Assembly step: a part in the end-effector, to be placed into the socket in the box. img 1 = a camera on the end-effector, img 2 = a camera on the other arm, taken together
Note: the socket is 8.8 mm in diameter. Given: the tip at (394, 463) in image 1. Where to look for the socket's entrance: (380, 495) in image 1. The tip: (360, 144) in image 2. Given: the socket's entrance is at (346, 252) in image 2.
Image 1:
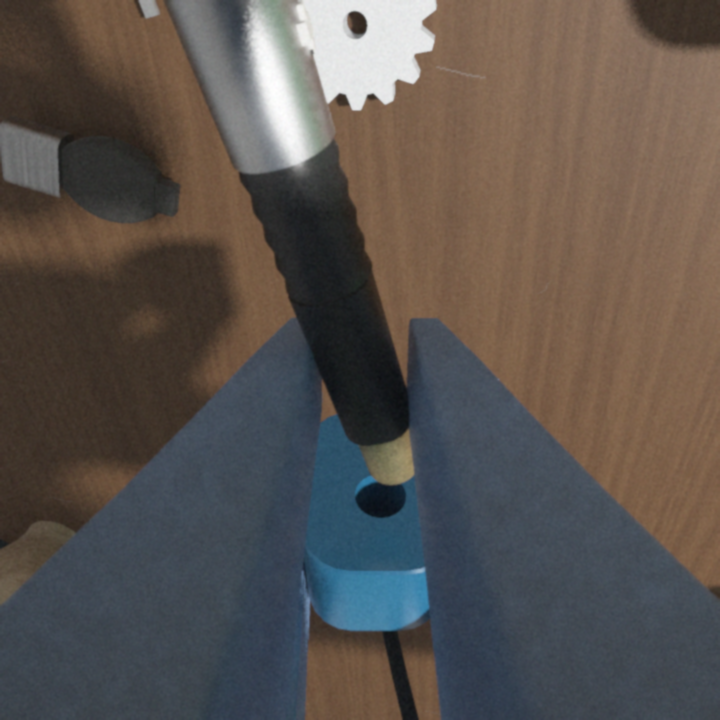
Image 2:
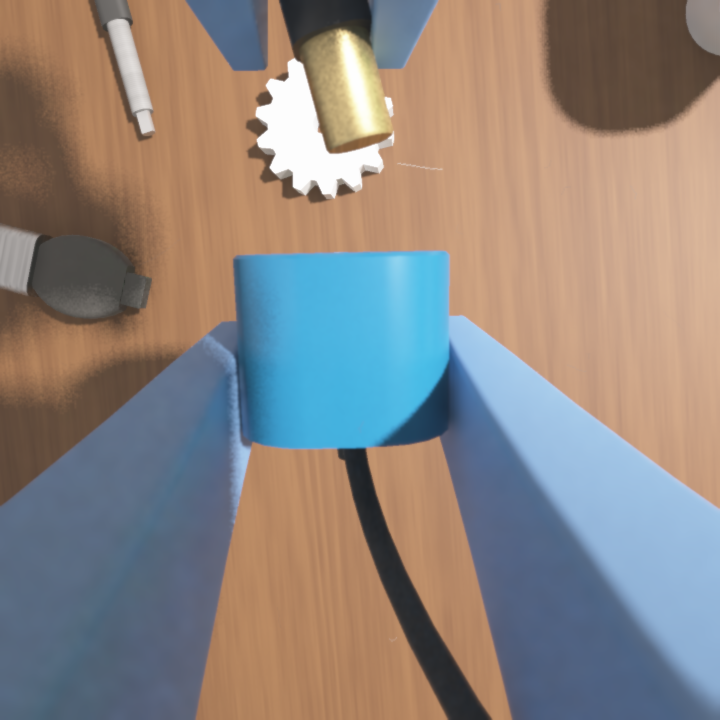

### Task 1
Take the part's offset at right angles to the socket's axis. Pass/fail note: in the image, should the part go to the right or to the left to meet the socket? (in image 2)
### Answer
To the left

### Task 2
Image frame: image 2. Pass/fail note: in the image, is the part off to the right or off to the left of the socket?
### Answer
Off to the right

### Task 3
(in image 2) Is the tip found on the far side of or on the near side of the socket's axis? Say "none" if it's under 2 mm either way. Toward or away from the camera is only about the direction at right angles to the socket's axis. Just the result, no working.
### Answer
Near side

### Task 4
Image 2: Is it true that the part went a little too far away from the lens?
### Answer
No
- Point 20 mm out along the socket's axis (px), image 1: (383, 418)
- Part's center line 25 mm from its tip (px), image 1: (352, 344)
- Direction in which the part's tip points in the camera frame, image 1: [0.25, 0.71, 0.65]
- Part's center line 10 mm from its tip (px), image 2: (337, 56)
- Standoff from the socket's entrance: 12.6 mm
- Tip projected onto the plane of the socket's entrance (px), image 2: (362, 252)
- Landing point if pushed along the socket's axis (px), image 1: (391, 509)

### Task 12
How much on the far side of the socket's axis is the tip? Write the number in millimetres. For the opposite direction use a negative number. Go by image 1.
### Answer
-2.6

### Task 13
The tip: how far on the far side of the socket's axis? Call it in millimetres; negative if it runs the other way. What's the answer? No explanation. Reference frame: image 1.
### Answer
-2.6
